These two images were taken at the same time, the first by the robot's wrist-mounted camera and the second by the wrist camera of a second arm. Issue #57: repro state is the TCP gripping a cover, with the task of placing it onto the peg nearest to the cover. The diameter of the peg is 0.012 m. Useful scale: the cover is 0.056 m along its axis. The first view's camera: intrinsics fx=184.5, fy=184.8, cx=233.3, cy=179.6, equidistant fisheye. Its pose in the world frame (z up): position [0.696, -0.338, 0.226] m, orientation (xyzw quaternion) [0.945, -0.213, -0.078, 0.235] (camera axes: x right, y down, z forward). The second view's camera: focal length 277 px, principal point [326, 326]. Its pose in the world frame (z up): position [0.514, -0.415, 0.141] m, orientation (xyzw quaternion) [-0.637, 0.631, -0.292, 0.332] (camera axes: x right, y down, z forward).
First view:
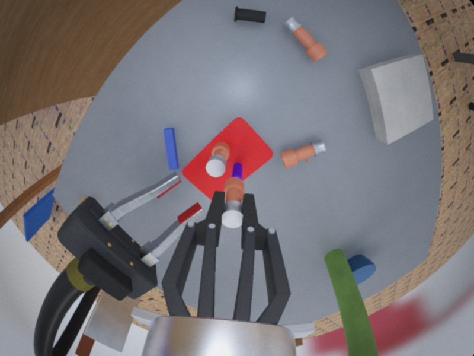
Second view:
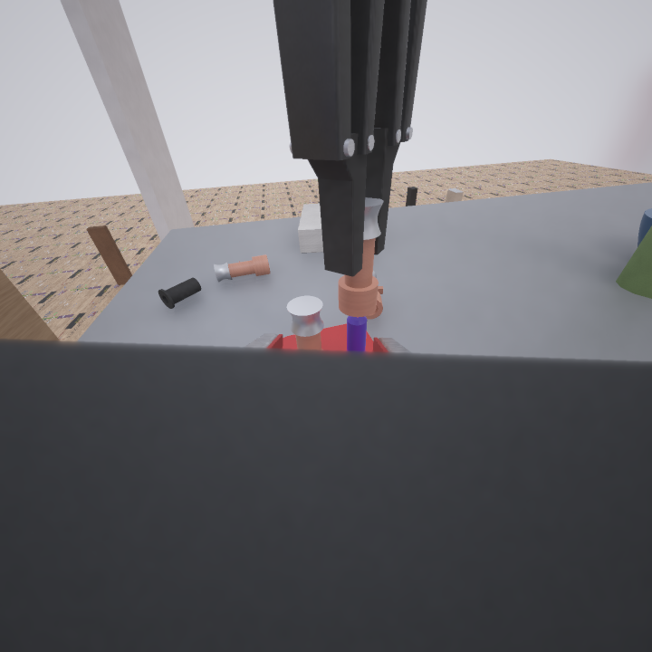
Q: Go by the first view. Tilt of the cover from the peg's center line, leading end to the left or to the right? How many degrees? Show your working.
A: Leading end at [234, 185]
50 mm back along its center line: [232, 215]
If it were straight, that would be at [231, 214]
The difference has a component of 1.2 px to the right
At about 1.17 px/mm, that's 1.2 / 1.17 = 1.0 mm
Its tail end leans asin(1.0 / 50) = 1° that way, so its leading end points to the left
Answer: 1 degree left

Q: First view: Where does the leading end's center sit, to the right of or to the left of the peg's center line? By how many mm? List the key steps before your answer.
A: Leading end at [234, 185], peg at [236, 181]
Gap along the axis ≈ 8.6 mm
Pushed straight on, it lands at [234, 181]
Its miss has a component of 2.0 px to the left
Scale that way ≈ 0.89 px/mm
Offset = 2.0 / 0.89 = 2.2 mm
Answer: 2.2 mm left

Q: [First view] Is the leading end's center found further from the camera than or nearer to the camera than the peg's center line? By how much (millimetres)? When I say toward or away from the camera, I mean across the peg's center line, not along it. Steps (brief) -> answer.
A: The first view: leading end at [234, 185], peg at [236, 181]
The second view: leading end at [357, 306], peg at [356, 316]
Let g be the gap along the axis, d the offset away from the first view's camera, and s the offset to the right in the first view
s ≈ -2.2 mm
In the first view it looks 5.1 mm out along the axis: 0.48 g + 0.88 d + 0.01 s = 5.1
In the second view it looks 5.5 mm out along the axis: 0.81 g - 0.25 d + 0.53 s = 5.5
Solving: g = 8.6 mm, d = 1.1 mm
Answer: 1.1 mm further
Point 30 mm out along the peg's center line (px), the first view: [235, 195]
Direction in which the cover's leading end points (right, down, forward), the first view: [0.03, -0.48, 0.88]
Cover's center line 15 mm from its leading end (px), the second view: [358, 283]
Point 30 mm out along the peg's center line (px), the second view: [358, 270]
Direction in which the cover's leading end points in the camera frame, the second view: [0.03, 0.80, 0.60]
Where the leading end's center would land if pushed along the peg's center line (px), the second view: [356, 319]
